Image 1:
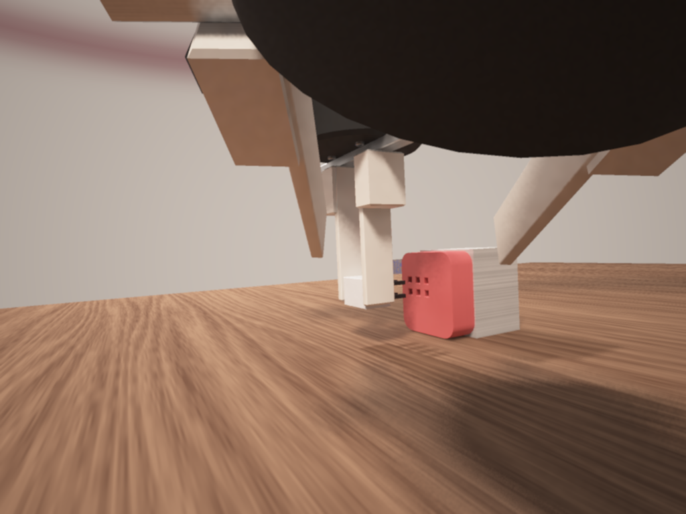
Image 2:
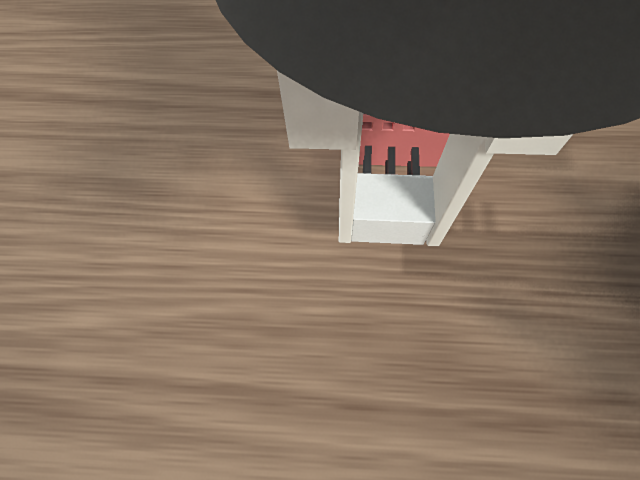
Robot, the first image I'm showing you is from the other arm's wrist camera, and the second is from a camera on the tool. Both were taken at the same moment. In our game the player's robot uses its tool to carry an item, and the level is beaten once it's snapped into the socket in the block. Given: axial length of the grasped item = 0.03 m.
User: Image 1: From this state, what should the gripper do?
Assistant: It's lined up and straight, so push it straight in.
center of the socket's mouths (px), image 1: [417, 286]
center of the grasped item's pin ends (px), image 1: [396, 288]
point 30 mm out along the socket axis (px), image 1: [378, 290]
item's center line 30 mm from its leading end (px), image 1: [354, 292]
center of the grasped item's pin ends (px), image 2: [389, 155]
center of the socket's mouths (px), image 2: [389, 119]
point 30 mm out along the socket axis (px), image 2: [390, 188]
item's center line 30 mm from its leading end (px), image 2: [390, 231]
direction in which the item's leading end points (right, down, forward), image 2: [0.06, -0.91, 0.41]
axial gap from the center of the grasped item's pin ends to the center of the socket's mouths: 16 mm
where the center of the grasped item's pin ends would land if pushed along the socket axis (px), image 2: [389, 118]
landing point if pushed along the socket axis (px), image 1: [417, 285]
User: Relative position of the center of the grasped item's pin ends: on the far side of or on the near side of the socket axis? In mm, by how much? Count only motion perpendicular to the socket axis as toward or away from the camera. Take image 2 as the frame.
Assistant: 0 mm
